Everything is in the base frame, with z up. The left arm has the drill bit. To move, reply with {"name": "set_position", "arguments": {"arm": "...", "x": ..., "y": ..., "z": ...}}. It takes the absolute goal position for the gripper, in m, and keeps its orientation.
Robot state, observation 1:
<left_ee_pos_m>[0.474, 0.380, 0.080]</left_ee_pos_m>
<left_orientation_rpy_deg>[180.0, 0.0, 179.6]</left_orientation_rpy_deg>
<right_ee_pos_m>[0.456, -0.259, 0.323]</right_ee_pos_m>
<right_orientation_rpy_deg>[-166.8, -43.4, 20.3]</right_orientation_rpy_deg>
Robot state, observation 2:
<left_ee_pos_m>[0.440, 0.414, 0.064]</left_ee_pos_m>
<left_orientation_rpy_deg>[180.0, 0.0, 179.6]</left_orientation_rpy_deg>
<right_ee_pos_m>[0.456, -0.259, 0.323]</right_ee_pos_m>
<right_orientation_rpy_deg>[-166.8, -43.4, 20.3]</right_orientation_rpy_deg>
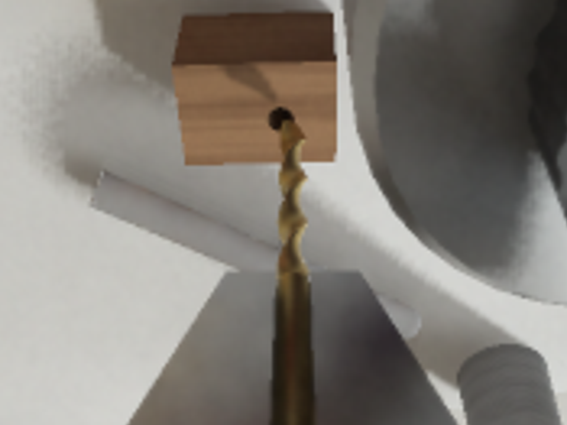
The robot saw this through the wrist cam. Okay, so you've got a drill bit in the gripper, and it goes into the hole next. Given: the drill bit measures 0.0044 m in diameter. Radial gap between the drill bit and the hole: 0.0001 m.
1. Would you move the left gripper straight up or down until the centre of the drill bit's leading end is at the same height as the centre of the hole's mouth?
{"name": "set_position", "arguments": {"arm": "left", "x": 0.440, "y": 0.414, "z": 0.059}}
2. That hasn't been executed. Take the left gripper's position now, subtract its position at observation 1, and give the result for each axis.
[-0.034, 0.034, -0.016]
